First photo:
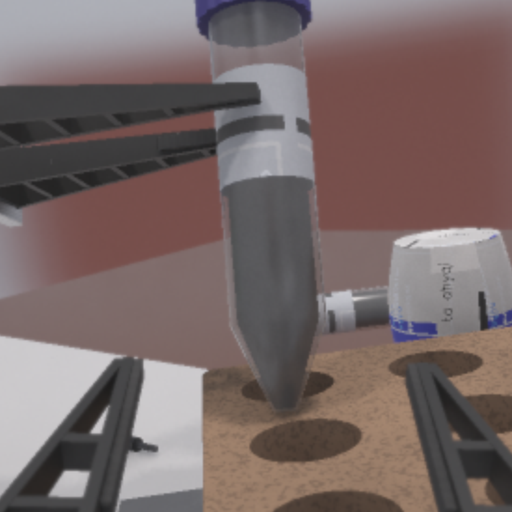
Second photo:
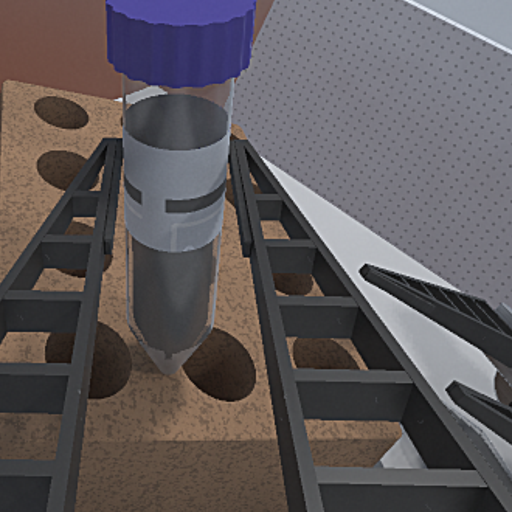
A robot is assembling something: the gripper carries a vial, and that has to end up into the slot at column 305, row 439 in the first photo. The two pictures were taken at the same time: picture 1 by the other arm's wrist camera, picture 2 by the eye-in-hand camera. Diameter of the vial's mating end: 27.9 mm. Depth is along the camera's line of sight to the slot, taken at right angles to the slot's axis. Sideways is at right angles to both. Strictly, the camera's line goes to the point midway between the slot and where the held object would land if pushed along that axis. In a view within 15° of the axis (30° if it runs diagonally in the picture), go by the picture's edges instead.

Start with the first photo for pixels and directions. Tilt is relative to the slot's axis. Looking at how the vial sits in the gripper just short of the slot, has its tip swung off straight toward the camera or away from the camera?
Its tip has swung 19° toward the camera.
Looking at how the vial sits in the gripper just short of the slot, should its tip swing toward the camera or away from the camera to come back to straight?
Its tip should swing 19° away from the camera.
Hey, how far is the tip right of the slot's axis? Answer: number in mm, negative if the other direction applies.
-4.4
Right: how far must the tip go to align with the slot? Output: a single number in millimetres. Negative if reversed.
+4.4
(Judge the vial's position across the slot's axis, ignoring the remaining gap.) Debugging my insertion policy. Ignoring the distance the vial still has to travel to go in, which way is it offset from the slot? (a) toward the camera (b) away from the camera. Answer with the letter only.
b
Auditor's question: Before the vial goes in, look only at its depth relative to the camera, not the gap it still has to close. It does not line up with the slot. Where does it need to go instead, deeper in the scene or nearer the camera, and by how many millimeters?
Nearer the camera, 19.9 mm
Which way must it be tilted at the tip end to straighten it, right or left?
right
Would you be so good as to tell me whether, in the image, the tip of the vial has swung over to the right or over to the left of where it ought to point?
It has swung 3° over to the left.
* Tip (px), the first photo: (285, 411)
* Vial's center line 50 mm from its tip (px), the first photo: (271, 238)
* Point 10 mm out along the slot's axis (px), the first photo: (300, 403)
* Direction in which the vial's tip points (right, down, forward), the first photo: [0.08, 0.99, -0.13]
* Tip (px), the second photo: (168, 365)
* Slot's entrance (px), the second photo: (217, 361)
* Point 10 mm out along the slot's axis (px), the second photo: (228, 343)
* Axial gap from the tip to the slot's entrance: 1.3 mm
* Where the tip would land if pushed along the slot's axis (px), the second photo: (167, 367)
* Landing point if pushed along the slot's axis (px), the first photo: (286, 415)
